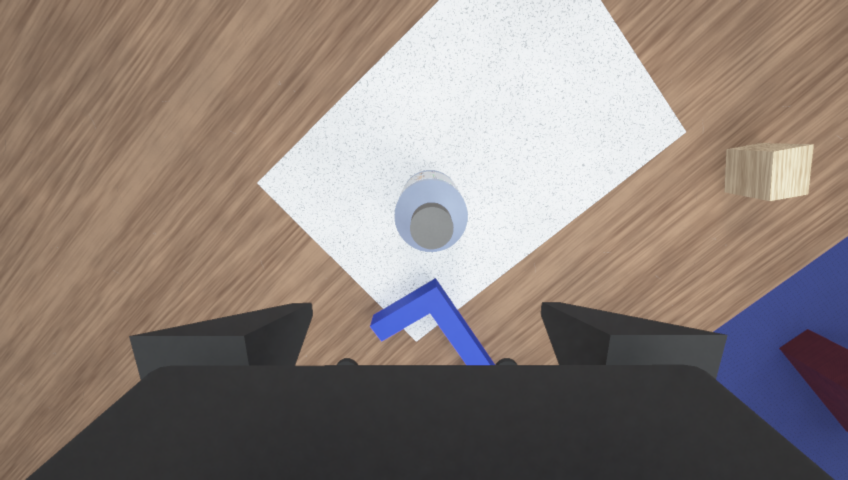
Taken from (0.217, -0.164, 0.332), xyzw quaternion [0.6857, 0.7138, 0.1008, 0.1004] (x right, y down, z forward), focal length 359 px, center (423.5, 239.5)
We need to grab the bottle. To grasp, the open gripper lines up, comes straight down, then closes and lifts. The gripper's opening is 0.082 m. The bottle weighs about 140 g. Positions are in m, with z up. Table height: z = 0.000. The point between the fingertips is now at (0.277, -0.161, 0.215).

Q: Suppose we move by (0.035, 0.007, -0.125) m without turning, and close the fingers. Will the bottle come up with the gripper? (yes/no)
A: no

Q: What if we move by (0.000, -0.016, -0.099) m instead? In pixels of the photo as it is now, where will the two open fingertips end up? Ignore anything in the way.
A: (335, 233) and (467, 233)

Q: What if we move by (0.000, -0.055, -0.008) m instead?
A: (173, 293) and (389, 292)

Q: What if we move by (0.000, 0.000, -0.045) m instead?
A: (341, 264) and (511, 264)

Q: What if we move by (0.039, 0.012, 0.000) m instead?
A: (348, 400) and (558, 399)

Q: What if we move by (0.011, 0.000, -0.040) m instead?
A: (339, 290) and (511, 289)

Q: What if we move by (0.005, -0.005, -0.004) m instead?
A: (304, 315) and (524, 315)
